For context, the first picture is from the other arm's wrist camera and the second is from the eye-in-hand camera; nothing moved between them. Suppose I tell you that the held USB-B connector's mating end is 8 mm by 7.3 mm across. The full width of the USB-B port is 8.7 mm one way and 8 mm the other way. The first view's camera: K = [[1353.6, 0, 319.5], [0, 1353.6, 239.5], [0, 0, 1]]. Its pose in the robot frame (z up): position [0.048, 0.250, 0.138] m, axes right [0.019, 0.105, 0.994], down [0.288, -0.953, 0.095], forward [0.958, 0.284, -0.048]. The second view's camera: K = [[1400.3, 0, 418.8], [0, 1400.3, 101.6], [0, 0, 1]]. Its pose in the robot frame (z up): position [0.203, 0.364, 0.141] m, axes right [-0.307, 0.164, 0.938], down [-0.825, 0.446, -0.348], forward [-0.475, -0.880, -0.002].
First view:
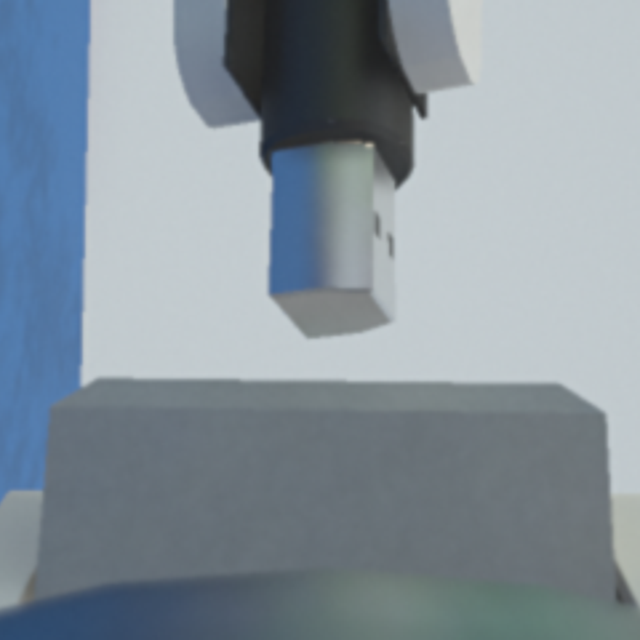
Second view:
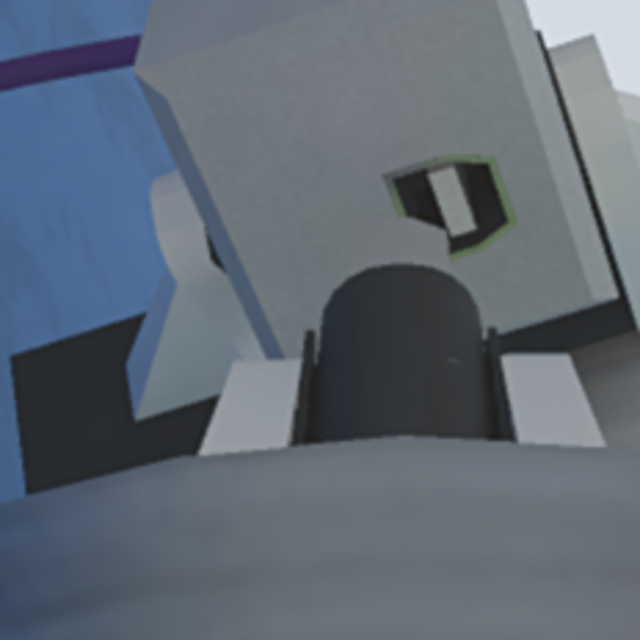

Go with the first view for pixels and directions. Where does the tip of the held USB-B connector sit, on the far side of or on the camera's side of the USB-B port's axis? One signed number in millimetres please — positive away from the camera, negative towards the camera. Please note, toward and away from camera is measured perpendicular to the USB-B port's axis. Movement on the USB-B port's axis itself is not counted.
1

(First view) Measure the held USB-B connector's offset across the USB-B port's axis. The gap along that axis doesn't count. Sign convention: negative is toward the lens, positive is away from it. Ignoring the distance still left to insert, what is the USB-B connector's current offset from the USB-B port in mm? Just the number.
1

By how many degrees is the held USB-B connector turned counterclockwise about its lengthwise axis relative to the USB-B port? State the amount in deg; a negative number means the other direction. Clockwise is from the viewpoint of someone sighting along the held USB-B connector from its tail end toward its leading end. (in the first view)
-18

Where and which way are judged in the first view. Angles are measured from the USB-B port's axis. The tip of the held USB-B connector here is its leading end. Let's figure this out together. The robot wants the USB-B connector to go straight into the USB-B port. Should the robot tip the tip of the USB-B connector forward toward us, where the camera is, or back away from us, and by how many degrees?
Back away from us, 8 degrees.

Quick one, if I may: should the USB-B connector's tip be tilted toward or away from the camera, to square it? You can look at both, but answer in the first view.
Away
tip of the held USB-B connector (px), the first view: (335, 314)
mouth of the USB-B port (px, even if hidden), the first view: (402, 425)
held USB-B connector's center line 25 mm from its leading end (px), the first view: (338, 26)
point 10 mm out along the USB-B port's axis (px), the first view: (402, 285)
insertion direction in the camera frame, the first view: [-0.02, 0.94, -0.33]
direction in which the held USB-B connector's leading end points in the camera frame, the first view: [-0.02, 0.89, -0.46]
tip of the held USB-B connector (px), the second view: (400, 263)
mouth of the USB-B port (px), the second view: (453, 206)
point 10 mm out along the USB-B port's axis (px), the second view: (465, 272)
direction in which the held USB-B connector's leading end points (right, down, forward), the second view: [-0.02, -0.32, 0.95]
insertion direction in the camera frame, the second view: [-0.07, -0.44, 0.90]
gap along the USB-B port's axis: 8 mm
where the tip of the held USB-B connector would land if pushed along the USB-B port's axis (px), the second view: (394, 209)
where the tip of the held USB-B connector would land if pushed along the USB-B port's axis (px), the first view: (333, 428)

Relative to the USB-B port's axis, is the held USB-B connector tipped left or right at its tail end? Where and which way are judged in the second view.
left

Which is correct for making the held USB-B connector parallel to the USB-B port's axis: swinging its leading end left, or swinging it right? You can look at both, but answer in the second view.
left
